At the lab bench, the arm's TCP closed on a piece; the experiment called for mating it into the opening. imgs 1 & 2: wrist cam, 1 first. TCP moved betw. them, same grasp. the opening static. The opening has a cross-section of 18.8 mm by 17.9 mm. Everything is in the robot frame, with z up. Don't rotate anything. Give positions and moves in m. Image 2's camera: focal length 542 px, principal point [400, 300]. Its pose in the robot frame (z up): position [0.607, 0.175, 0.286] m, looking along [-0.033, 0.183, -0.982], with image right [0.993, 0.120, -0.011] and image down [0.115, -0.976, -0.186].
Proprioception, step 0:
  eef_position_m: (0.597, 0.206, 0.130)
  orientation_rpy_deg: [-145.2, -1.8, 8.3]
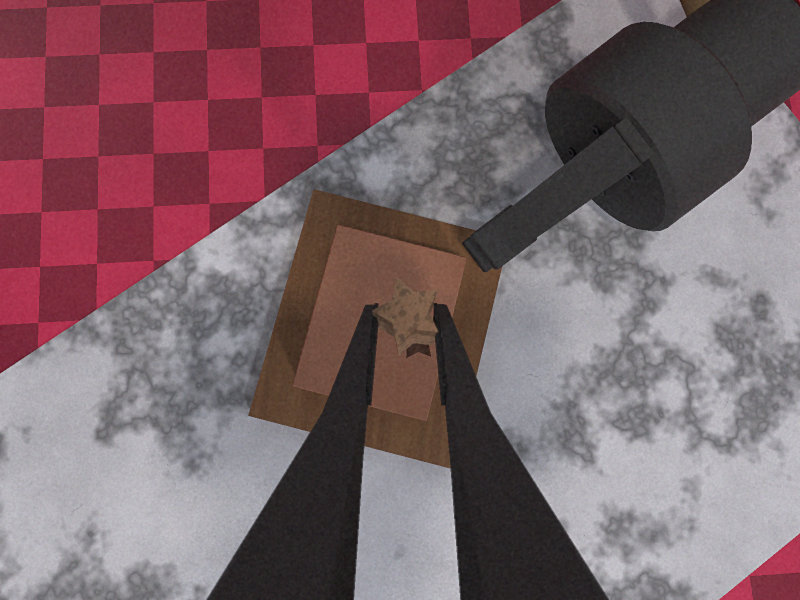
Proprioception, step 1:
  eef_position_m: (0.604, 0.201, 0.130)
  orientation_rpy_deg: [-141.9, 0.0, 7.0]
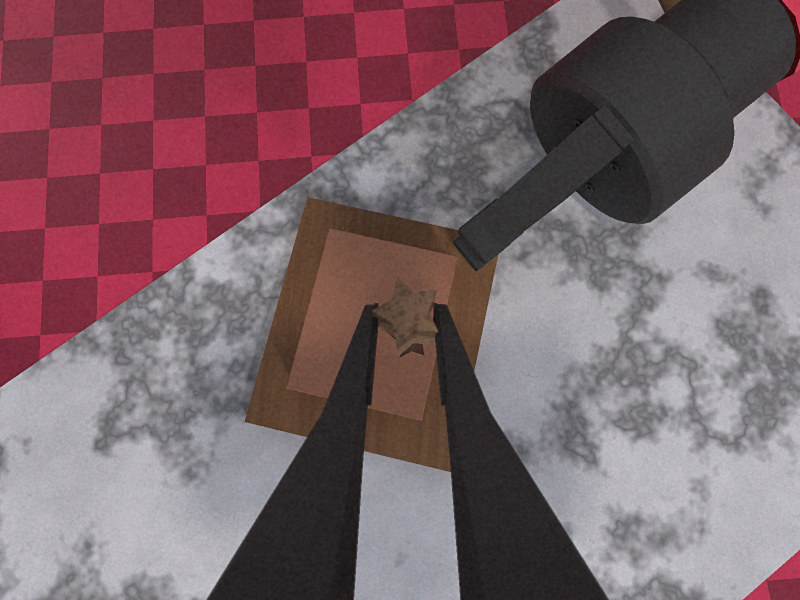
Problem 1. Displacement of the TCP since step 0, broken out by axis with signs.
(0.007, -0.005, 0.000)
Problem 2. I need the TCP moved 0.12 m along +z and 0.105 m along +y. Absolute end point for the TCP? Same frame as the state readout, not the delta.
(0.604, 0.306, 0.250)
